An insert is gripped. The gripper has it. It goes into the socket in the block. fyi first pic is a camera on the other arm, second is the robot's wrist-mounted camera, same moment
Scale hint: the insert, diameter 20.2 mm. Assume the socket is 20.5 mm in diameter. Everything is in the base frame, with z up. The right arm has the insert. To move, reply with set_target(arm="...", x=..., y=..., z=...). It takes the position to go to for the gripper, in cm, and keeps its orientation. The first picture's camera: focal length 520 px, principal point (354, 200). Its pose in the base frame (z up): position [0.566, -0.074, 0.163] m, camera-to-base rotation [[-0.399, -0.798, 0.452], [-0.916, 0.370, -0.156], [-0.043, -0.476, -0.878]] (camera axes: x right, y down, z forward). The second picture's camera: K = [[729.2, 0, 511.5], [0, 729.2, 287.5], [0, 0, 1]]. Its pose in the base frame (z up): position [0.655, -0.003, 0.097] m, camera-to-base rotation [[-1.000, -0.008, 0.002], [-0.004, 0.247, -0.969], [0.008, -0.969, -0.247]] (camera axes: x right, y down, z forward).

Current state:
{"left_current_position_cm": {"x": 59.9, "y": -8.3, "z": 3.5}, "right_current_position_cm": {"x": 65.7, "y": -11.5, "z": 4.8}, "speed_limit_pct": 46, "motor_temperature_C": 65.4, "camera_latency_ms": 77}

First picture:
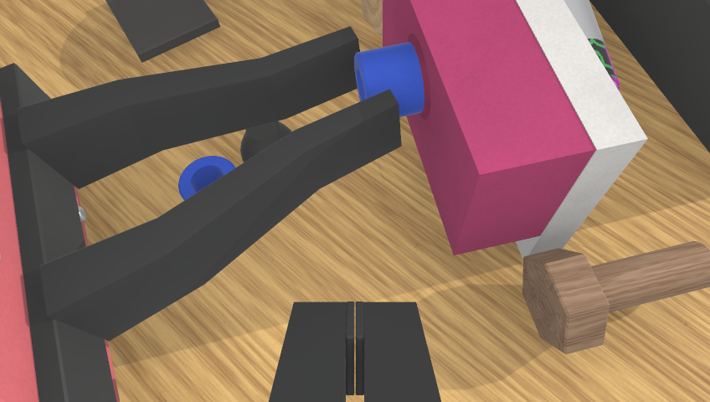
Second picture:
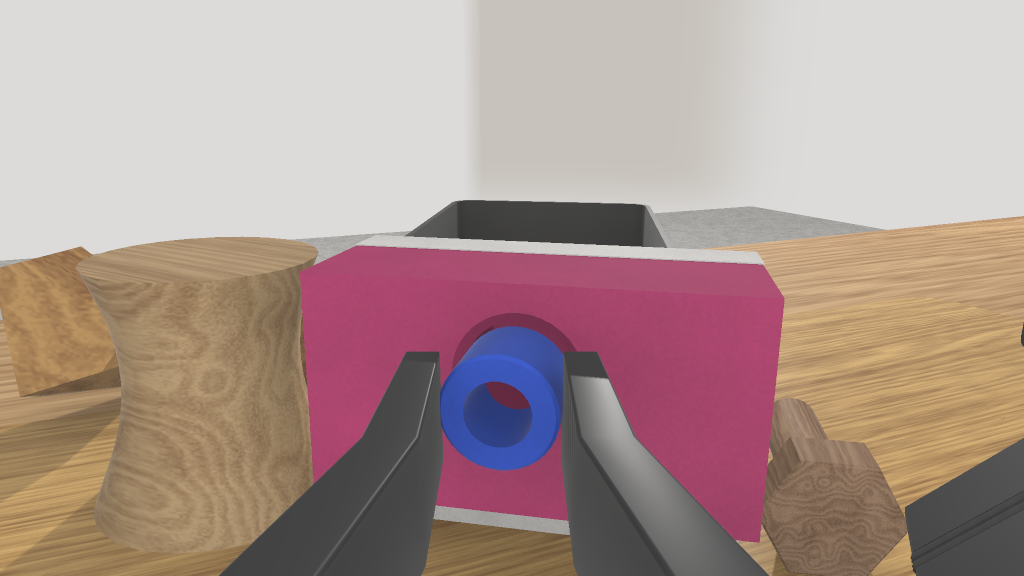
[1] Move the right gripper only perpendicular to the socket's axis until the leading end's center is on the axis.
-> set_target(arm="right", x=65.7, y=-11.5, z=4.8)
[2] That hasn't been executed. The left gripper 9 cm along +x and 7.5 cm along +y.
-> set_target(arm="left", x=68.9, y=-0.8, z=3.5)
